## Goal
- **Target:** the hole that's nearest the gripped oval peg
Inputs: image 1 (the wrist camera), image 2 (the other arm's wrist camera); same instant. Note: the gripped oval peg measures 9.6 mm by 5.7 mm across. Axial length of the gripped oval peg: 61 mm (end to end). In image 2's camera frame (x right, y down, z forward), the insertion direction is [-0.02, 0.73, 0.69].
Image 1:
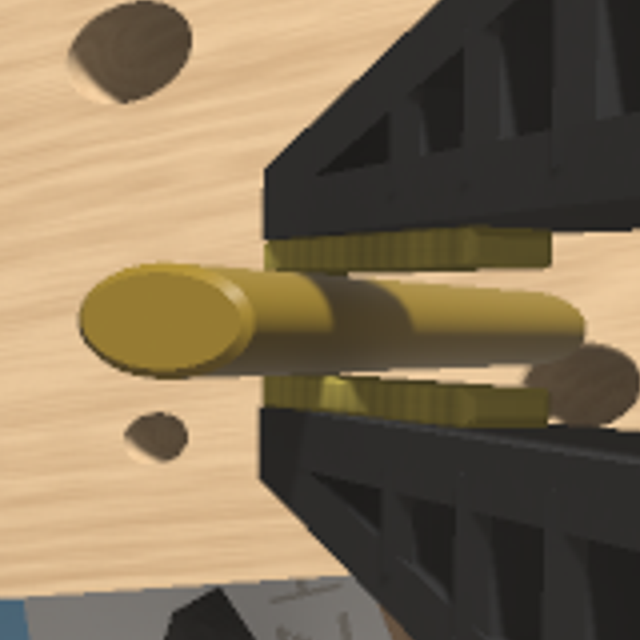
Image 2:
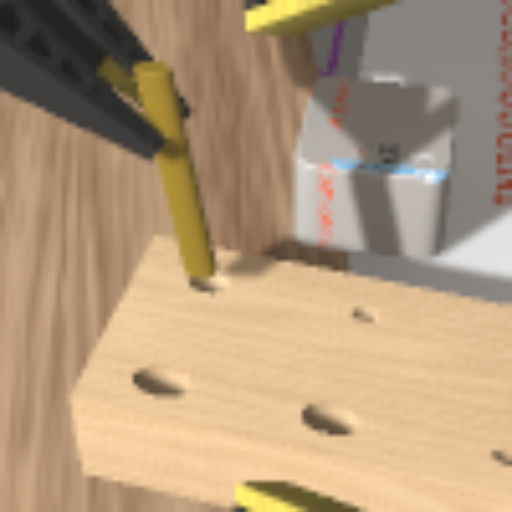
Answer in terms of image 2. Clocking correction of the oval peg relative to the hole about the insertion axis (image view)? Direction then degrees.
CCW 8 deg

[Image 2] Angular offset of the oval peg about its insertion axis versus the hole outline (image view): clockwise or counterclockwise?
clockwise

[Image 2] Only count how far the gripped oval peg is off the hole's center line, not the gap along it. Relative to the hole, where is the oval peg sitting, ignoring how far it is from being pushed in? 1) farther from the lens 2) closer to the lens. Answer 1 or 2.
2

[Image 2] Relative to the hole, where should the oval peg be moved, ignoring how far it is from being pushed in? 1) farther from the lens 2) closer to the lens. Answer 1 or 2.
1

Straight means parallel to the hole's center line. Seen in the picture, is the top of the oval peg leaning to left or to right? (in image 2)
left

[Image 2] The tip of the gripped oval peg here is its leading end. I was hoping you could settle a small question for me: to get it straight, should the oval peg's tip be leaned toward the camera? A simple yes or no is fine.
No

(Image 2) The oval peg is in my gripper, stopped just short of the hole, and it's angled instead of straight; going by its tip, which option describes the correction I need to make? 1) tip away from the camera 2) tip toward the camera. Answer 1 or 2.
1

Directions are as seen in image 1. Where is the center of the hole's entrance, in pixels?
[577, 389]

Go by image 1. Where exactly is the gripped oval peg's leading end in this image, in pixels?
[527, 328]

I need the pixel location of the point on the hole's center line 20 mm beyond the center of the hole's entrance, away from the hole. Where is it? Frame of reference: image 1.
[455, 384]

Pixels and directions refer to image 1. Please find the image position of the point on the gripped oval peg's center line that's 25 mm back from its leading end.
[415, 326]

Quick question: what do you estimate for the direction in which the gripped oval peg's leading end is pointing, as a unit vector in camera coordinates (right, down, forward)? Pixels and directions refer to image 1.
[0.37, 0.01, 0.93]

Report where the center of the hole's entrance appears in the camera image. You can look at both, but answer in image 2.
[208, 282]

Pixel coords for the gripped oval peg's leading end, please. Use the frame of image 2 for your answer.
[201, 272]

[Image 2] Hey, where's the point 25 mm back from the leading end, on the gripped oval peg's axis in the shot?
[182, 193]

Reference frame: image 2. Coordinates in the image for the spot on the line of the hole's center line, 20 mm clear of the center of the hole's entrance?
[205, 226]

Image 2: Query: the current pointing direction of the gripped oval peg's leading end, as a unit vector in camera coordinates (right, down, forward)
[0.14, 0.78, 0.60]

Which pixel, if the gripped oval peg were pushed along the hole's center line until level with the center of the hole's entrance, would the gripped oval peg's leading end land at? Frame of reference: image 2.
[202, 294]

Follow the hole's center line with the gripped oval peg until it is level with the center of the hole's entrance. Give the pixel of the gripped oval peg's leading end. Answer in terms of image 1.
[573, 332]
